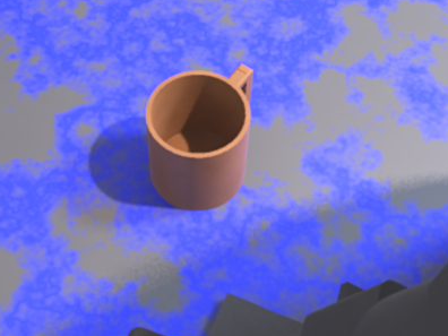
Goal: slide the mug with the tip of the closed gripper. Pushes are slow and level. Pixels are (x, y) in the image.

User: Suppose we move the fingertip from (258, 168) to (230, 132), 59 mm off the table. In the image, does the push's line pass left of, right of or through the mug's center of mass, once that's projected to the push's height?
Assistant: Right of it

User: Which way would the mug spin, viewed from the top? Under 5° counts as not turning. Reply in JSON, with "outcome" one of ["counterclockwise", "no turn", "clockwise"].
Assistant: {"outcome": "counterclockwise"}
